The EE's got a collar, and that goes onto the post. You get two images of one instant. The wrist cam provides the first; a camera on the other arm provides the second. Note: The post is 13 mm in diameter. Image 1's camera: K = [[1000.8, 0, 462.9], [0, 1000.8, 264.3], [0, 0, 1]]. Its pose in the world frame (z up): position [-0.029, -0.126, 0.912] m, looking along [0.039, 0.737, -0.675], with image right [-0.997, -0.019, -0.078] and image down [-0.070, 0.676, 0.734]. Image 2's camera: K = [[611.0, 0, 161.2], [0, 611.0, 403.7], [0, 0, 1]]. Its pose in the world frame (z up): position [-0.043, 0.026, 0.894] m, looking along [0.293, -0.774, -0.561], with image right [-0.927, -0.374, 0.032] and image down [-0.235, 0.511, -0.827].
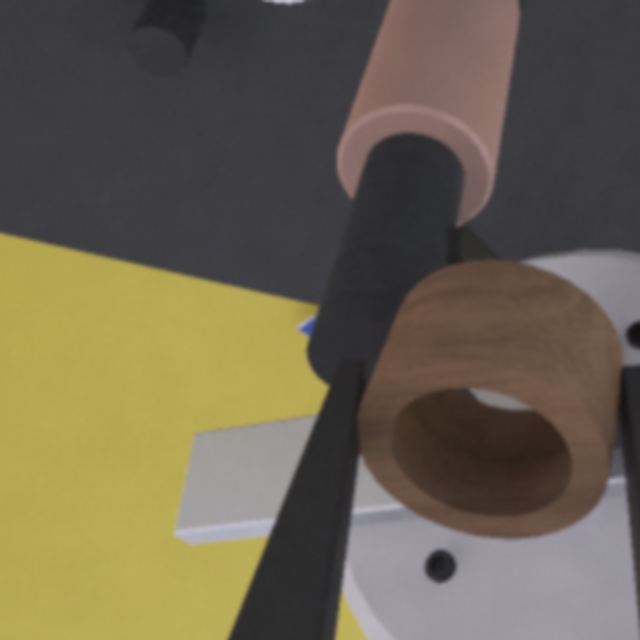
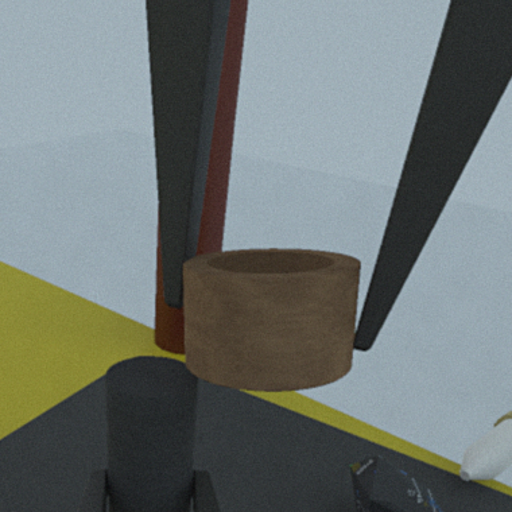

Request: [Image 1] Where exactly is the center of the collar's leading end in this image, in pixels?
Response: x=507, y=350
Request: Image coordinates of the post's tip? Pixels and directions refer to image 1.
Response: x=367, y=361
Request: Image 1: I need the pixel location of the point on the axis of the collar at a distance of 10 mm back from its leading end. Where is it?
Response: x=488, y=424
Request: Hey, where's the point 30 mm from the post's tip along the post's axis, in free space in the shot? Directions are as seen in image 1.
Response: x=299, y=631
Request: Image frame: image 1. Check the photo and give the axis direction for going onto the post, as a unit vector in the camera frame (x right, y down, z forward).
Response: [0.12, -0.67, 0.73]
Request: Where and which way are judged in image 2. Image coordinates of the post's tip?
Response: x=151, y=375
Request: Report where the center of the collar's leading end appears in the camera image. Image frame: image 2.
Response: x=266, y=362
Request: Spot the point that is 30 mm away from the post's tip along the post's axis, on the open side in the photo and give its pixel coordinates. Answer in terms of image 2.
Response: x=155, y=142
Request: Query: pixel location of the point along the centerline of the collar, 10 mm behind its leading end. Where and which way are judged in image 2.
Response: x=269, y=290
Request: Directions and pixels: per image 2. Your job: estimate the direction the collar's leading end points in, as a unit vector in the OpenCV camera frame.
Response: [0.04, 0.92, 0.39]
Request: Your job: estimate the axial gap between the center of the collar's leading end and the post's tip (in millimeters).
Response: 2.1
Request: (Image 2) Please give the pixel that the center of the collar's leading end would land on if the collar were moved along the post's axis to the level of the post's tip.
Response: x=265, y=376
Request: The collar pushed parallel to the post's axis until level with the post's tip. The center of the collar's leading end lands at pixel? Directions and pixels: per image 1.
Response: x=509, y=334
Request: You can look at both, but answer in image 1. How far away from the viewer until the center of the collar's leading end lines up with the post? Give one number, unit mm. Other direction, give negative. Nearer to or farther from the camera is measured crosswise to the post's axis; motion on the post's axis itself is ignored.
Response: +8.0
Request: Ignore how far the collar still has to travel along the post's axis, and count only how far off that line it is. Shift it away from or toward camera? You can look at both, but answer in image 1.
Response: Away
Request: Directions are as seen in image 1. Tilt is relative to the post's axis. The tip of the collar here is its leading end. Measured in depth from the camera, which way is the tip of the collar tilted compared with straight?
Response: Away from the camera
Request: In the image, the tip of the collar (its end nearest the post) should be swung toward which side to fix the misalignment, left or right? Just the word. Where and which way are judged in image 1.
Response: left
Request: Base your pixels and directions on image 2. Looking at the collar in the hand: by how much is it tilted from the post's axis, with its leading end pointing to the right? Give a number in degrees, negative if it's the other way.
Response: +3.9
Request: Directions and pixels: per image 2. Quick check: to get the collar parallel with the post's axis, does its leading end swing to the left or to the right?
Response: Left
